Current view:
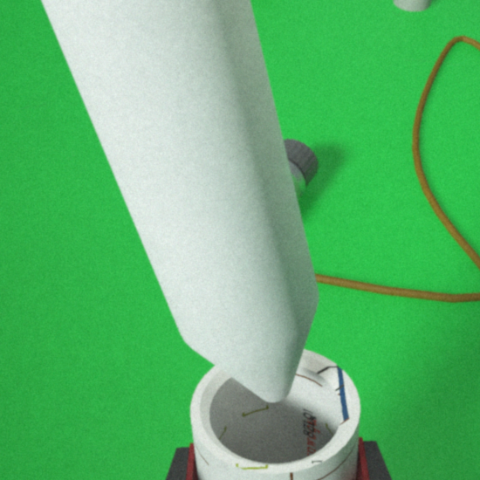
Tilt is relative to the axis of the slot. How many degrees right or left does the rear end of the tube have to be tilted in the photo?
11° right.
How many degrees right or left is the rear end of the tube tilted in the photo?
11° left.
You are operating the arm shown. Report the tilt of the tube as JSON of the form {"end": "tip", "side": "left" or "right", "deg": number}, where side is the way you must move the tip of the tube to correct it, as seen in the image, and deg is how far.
{"end": "tip", "side": "left", "deg": 11}
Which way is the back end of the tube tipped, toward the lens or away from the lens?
Toward the lens
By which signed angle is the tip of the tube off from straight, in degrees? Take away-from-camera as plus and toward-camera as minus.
+4°
